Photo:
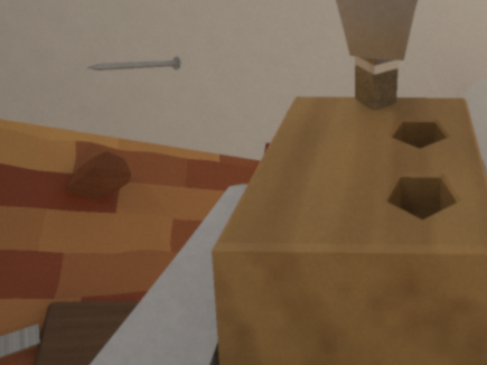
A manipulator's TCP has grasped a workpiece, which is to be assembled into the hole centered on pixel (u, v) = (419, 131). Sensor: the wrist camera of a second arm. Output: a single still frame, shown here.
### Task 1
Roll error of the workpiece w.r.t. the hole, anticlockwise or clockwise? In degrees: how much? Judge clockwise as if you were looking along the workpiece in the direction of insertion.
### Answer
5° clockwise
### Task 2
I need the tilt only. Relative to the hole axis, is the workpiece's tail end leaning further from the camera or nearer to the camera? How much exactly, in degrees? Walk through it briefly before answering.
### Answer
If it were straight, the workpiece would be seen about 65° from end-on
It's seen about 55° from end-on
Its tail end leans 65 - 55 = 10° nearer to the camera, so its tip points further from the camera
=> 10° nearer
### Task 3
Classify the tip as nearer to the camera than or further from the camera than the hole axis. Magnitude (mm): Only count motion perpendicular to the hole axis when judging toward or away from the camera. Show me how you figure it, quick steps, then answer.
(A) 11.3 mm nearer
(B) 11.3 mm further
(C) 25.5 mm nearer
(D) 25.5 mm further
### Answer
Tip at (376, 97), hole at (419, 131)
Gap along the axis ≈ 0.8 mm
Pushed straight in, it lands at (376, 101)
Its miss has a component of 29.3 px further from the camera
Scale that way ≈ 2.6 px/mm
Offset = 29.3 / 2.6 = 11.3 mm
=> B
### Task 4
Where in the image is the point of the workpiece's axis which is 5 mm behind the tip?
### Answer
(377, 75)
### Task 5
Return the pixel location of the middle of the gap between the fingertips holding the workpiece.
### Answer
(387, 25)
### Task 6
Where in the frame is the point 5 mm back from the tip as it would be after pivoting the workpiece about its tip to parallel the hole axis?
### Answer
(376, 73)
